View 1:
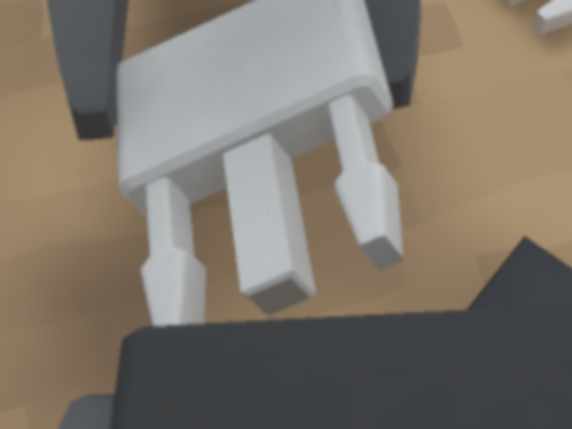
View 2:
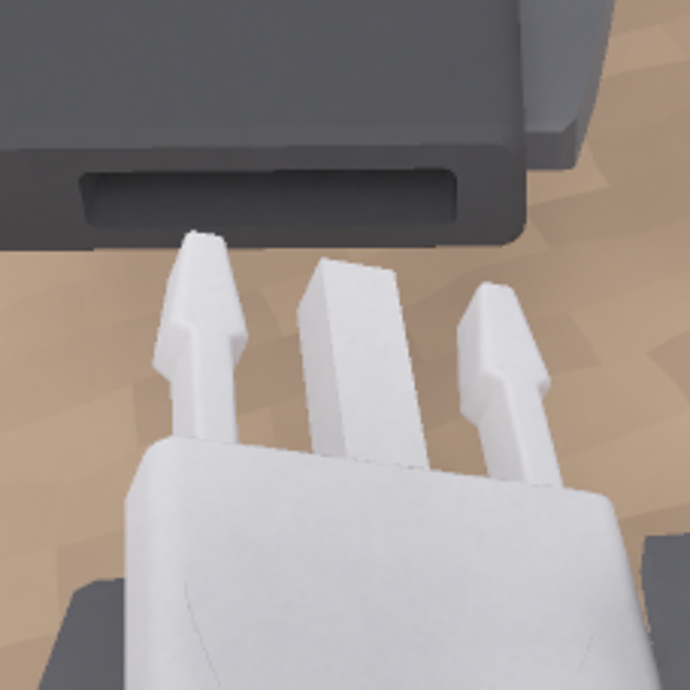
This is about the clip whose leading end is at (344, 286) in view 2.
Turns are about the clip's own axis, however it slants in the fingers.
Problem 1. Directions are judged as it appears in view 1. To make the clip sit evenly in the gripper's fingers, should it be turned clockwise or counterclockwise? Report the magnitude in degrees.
clockwise, 23 deg
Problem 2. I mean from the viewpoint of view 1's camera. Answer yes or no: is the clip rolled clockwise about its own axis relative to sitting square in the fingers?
no
